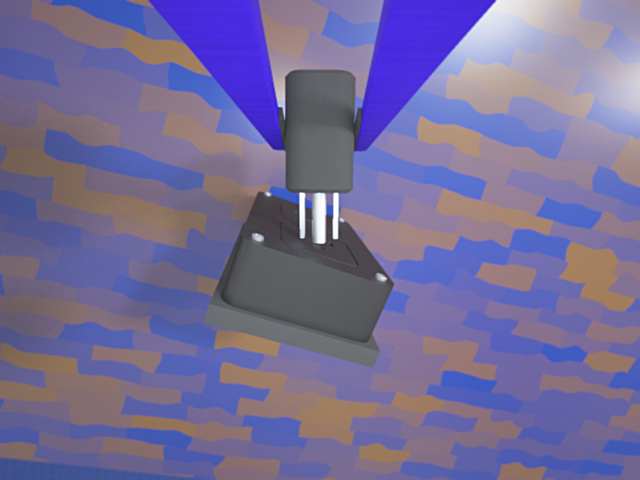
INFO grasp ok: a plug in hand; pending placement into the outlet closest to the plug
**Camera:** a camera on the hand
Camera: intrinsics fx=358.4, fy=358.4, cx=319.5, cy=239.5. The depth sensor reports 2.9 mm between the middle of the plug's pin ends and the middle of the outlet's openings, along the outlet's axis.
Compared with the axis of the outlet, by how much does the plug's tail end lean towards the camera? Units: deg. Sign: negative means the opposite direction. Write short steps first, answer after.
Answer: If it were straight, the plug would be seen about 77° from end-on
It's seen about 79° from end-on
Its tail end leans 79 - 77 = 2° further from the camera, so its tip points nearer to the camera
Answer: -2
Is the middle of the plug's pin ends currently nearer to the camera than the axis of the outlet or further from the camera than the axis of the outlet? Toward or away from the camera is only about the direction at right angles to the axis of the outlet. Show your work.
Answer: Tip at (318,240), outlet at (317,242)
Gap along the axis ≈ 2.9 mm
Pushed straight in, it lands at (316,247)
Its miss has a component of 4.6 px nearer to the camera
Scale that way ≈ 0.63 px/mm
Offset = 4.6 / 0.63 = 7.3 mm
Answer: nearer
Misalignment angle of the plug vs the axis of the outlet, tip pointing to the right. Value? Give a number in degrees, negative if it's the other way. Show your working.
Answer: Tip at (318,240)
50 mm back along its center line: (320,100)
If it were straight, that would be at (369,108)
The difference has a component of 49.5 px to the left
At about 2.87 px/mm, that's 49.5 / 2.87 = 17.2 mm
Its tail end leans asin(17.2 / 50) = 20° that way, so its tip points to the right
Answer: 20
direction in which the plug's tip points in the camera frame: [-0.01, 0.98, 0.19]
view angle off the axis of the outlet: 76°
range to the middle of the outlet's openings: 14.3 cm
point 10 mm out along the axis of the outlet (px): (326,219)
